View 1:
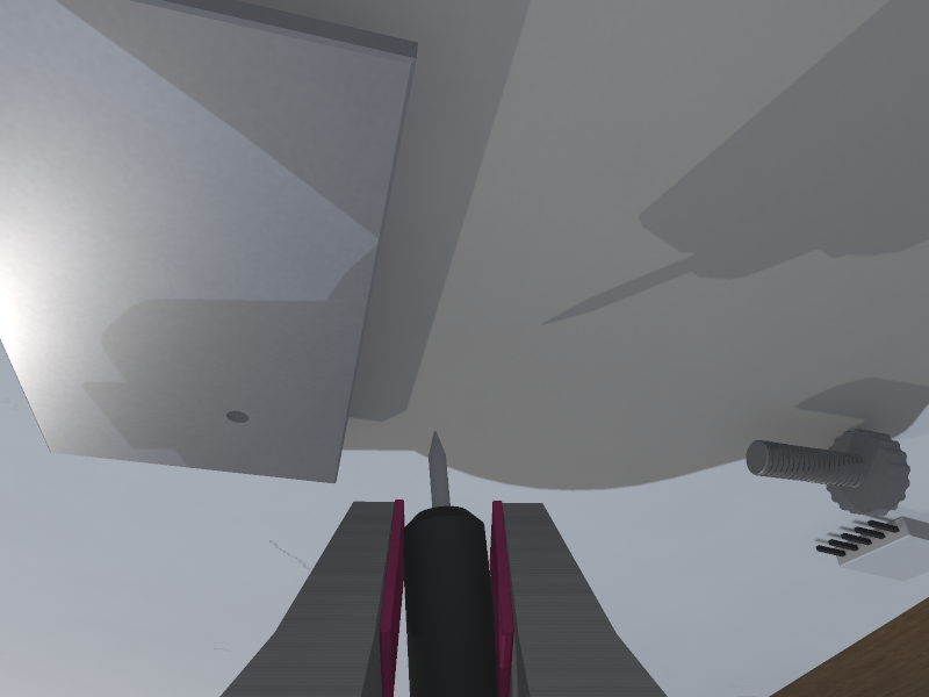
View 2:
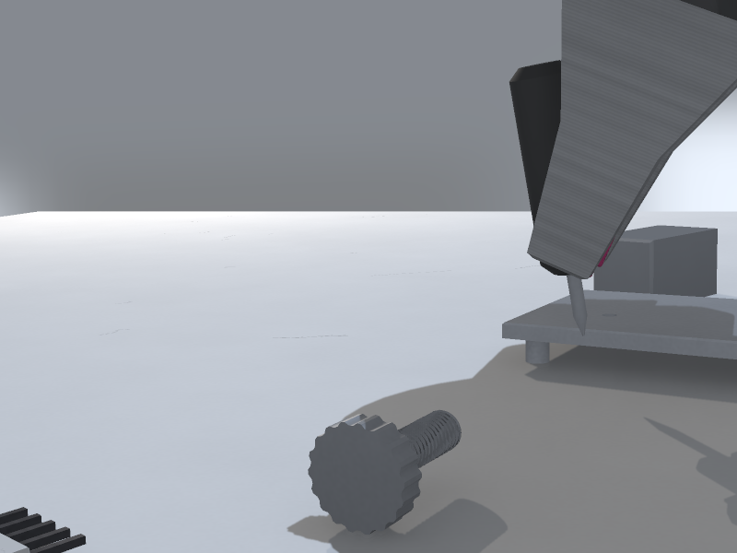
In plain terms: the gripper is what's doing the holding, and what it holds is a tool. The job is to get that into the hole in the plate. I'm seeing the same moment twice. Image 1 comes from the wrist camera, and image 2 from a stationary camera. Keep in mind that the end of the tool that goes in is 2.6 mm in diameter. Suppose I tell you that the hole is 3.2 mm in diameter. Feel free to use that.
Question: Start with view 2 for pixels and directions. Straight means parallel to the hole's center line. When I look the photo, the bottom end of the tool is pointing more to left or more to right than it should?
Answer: right

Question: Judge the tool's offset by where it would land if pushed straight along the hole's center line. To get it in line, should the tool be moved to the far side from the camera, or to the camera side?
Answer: To the far side from the camera, 29 mm.

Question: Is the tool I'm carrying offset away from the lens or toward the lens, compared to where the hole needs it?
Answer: It's offset toward the lens.

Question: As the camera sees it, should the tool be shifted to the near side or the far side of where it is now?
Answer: the far side

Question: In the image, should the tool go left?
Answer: No

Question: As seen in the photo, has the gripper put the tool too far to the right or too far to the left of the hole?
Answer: It has put it too far to the left.

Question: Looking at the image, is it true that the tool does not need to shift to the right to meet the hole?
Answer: No

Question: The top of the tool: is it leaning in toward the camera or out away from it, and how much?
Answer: In toward the camera, 5 degrees

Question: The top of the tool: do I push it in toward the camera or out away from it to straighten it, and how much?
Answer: Out away from the camera, 5 degrees

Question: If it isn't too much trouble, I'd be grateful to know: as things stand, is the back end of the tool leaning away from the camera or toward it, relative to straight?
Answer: Toward
